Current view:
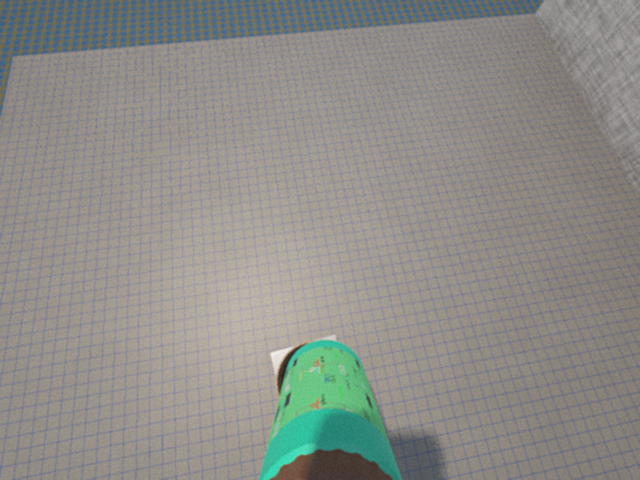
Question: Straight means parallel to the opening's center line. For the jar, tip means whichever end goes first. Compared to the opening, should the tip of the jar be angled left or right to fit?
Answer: Left.
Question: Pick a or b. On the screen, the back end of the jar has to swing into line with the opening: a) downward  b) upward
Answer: b
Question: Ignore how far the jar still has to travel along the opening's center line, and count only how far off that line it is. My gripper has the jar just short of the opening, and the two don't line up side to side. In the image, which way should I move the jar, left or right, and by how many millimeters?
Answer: Left, 7.9 mm
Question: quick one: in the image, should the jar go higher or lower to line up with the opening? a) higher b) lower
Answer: b
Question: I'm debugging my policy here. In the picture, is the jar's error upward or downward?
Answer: Upward
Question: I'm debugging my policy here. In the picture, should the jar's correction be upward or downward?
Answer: Downward
